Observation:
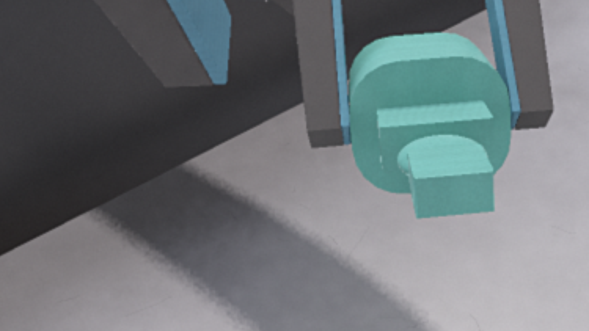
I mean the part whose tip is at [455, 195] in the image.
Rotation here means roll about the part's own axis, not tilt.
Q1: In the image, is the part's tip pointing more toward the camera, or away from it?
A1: Toward
